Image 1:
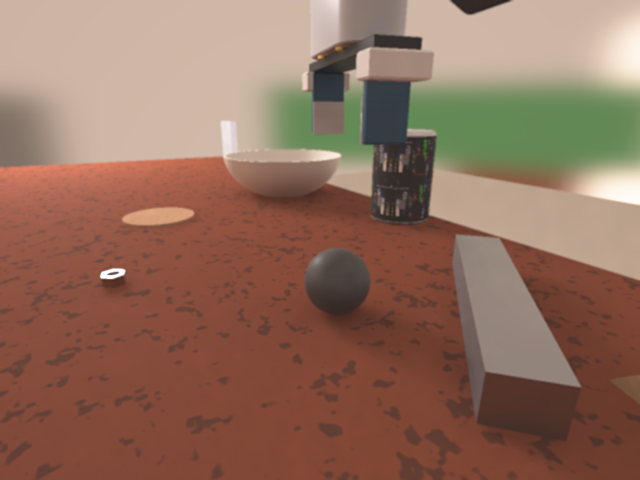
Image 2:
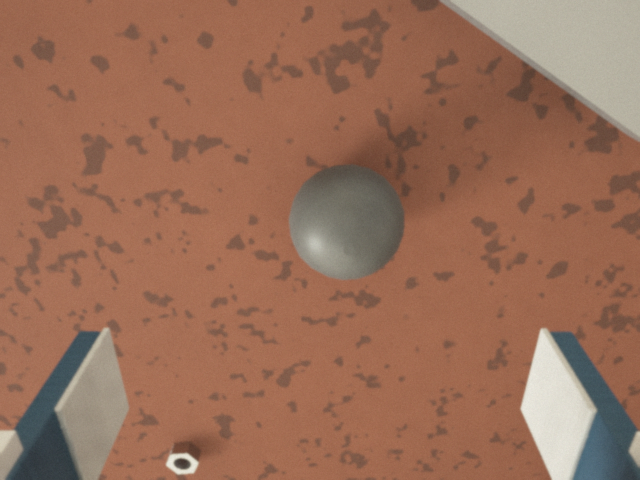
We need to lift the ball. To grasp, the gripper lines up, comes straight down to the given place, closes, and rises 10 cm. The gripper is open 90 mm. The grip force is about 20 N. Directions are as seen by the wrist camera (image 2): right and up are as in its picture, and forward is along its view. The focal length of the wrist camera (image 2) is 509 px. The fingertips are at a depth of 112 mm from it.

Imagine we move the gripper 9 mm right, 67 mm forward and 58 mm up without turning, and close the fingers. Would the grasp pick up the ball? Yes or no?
No

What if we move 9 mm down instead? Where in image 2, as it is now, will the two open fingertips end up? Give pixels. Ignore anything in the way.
(120, 409) and (530, 410)

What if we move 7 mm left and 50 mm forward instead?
(160, 329) and (443, 329)

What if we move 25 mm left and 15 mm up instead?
(8, 299) and (417, 299)

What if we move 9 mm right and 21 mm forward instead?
(188, 348) and (532, 349)

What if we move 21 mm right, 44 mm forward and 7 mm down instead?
(244, 356) and (539, 356)

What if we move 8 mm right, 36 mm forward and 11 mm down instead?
(194, 374) and (504, 375)

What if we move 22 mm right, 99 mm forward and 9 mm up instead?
(265, 286) and (483, 286)
